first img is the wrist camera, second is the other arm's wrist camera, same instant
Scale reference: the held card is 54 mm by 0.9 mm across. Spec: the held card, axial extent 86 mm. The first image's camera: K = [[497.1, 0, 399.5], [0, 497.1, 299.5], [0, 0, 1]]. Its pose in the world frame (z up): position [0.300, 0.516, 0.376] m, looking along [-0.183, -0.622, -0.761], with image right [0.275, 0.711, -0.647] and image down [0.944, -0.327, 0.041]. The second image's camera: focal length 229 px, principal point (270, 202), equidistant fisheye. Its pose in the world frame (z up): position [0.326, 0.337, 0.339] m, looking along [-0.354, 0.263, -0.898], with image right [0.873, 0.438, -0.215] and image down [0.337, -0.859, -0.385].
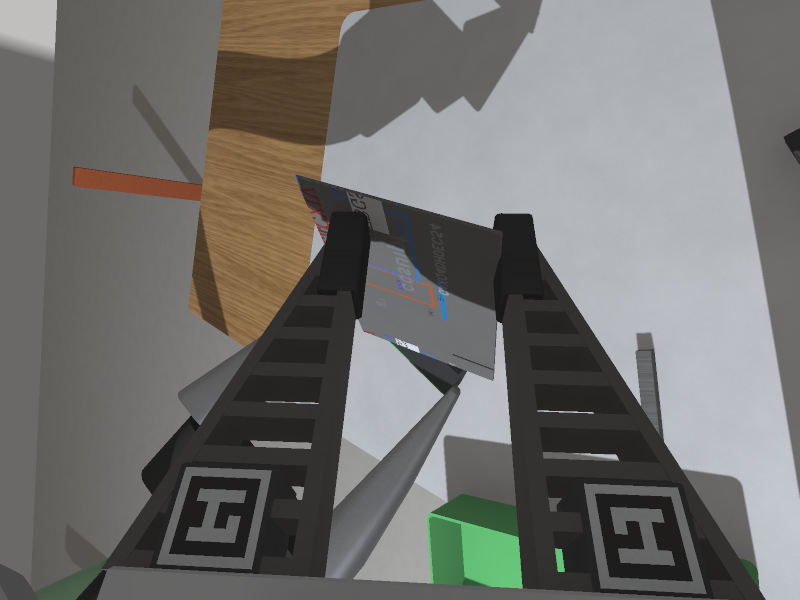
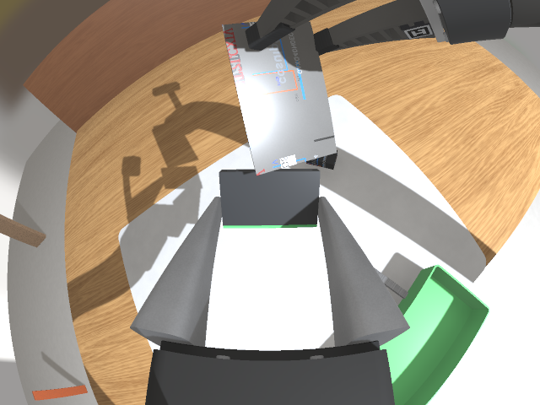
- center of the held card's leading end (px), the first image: (425, 354)
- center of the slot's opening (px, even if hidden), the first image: (409, 313)
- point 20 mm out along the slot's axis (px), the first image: (412, 292)
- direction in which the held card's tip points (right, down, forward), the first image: [0.14, 0.51, 0.85]
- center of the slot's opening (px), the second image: (269, 170)
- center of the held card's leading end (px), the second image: (299, 163)
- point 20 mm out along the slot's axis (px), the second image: (269, 137)
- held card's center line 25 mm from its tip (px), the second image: (291, 120)
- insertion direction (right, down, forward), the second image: [0.01, 0.95, 0.31]
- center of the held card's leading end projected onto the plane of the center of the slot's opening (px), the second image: (299, 172)
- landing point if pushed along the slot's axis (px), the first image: (424, 358)
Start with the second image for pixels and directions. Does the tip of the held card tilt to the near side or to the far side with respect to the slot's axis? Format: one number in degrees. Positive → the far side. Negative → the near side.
4
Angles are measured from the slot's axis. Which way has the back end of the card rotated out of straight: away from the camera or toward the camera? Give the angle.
Toward the camera, 4°
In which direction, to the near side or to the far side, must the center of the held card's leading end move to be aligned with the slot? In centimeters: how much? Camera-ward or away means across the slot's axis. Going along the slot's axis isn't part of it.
0.8 cm to the far side
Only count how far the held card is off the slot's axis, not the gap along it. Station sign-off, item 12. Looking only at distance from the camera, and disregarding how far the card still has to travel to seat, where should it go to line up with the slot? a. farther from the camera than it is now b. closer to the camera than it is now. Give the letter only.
a
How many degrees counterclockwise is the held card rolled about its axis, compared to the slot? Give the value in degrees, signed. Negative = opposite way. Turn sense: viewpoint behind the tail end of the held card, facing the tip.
20
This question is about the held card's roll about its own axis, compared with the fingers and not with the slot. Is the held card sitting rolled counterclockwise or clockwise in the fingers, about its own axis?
clockwise
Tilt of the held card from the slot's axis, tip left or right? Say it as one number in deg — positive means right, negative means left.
11
